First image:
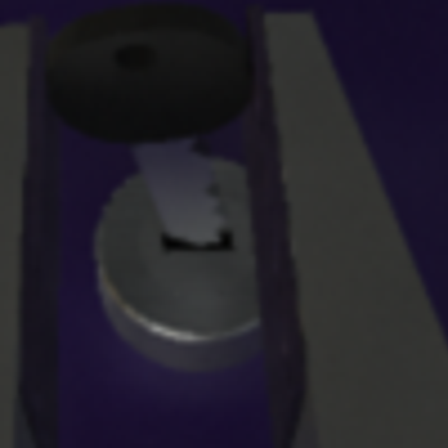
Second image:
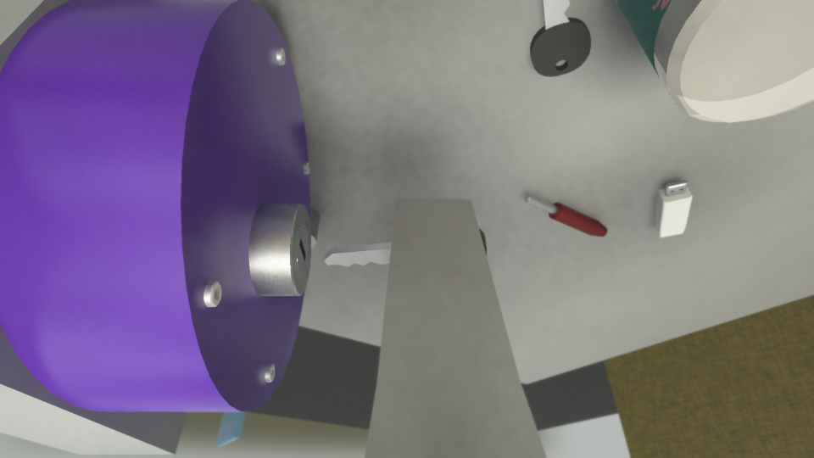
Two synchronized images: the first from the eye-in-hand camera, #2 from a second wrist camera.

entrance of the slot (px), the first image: (197, 241)
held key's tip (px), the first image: (207, 234)
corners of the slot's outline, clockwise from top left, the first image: (161, 233), (232, 230), (234, 250), (162, 252)
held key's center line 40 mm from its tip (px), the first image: (130, 29)
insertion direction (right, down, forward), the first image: [0.07, 0.58, 0.81]
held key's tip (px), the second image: (326, 259)
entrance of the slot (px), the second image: (302, 249)
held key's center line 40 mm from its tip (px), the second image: (480, 246)
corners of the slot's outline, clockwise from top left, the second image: (300, 236), (305, 254), (304, 262), (299, 244)
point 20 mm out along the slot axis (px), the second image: (378, 250)
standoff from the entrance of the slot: 6 mm
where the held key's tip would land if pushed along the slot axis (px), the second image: (302, 259)
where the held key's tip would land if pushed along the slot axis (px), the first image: (207, 259)
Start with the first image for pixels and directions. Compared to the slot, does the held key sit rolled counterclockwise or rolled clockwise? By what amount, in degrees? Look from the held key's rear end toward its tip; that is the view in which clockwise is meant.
0°
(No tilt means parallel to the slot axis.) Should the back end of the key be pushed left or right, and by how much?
Right, 10°
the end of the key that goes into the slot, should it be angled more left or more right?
left
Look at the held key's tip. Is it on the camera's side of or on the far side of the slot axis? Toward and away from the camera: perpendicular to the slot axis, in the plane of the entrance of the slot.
camera's side
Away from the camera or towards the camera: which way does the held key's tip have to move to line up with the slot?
away
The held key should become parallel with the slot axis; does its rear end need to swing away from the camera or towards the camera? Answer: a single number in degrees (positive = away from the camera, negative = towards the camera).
+1
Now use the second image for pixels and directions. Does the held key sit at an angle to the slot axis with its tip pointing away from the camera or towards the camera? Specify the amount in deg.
away, 9°
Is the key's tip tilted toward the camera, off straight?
No.
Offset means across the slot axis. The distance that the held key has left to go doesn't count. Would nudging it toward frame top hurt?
No
